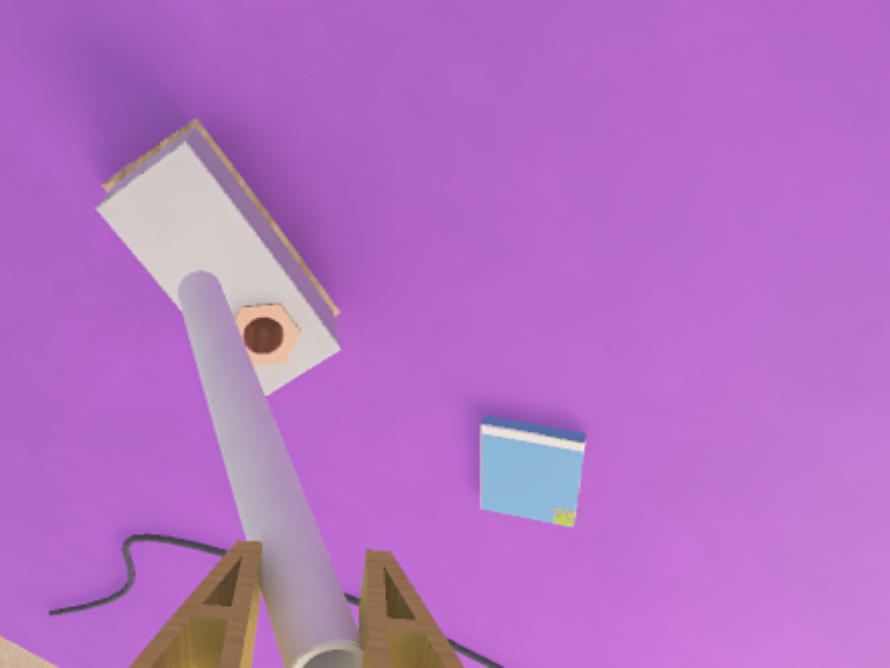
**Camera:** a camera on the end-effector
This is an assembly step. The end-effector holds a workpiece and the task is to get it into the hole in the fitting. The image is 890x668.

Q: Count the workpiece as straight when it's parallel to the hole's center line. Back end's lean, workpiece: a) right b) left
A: a

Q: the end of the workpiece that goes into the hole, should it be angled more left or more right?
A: right

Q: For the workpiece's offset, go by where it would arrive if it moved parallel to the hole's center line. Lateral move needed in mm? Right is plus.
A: 20.2 mm

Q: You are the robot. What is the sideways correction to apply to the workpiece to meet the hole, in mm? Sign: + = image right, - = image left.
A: +20.2 mm

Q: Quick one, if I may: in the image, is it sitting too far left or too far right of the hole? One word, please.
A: left

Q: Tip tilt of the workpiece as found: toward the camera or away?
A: As found, the tip is tilted 3° toward the camera.

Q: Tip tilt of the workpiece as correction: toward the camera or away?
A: As correction, the tip should be tilted 3° away from the camera.

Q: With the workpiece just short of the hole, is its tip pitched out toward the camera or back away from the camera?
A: Out toward the camera

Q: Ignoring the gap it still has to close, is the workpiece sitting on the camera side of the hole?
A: Yes

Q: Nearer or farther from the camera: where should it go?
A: farther
